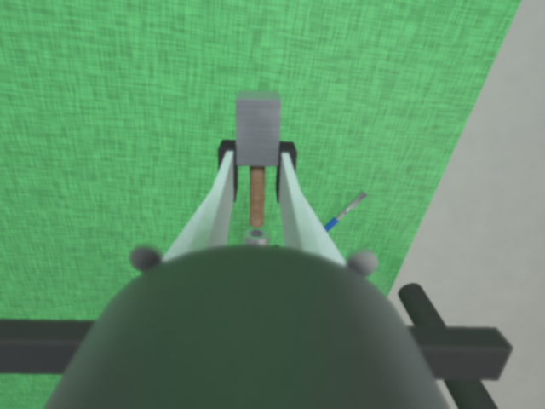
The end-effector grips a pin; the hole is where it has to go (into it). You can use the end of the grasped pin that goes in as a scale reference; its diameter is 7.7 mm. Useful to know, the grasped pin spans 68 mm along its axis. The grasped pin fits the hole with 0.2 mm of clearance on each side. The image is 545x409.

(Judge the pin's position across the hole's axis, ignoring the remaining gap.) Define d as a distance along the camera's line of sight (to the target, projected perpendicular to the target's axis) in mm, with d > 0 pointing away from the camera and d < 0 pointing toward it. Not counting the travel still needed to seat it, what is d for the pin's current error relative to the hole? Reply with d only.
-4.1
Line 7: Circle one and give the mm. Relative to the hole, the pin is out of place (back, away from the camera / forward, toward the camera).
Forward, toward the camera, 4.1 mm
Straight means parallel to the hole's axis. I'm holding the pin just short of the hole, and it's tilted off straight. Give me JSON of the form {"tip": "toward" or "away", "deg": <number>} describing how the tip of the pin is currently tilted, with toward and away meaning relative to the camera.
{"tip": "away", "deg": 6.3}
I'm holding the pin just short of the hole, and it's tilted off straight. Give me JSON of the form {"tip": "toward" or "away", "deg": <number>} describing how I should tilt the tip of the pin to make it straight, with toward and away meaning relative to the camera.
{"tip": "toward", "deg": 6.3}
